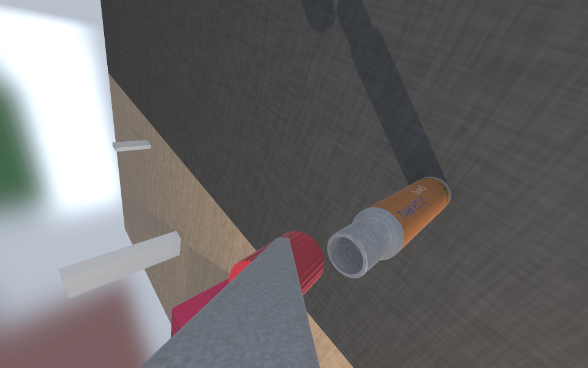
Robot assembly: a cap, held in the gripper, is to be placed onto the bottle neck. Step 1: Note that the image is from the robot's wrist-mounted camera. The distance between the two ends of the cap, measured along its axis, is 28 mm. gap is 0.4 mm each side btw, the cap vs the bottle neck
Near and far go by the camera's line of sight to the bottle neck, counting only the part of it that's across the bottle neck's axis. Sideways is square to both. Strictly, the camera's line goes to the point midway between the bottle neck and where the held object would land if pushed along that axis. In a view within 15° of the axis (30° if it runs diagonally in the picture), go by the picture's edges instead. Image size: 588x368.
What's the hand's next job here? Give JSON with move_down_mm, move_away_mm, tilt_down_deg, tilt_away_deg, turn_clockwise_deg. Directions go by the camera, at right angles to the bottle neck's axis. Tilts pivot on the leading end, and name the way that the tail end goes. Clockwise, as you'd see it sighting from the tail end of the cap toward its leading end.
{"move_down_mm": 8.8, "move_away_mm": -17.1, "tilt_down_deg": -6, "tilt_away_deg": 13, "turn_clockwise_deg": 0}

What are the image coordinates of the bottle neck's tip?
(345, 255)

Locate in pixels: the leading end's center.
(299, 256)

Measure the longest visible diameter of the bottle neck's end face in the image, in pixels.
51 px

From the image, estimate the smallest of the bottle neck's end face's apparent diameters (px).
35 px

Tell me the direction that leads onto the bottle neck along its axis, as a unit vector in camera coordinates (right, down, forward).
[0.69, -0.20, 0.70]

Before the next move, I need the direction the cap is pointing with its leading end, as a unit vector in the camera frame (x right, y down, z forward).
[0.51, -0.16, 0.85]

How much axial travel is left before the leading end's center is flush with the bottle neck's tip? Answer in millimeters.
5 mm

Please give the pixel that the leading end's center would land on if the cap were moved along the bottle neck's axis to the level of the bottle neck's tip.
(308, 252)

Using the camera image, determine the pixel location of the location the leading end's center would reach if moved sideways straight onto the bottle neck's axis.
(337, 261)

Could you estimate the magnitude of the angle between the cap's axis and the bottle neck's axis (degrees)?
13.9 degrees
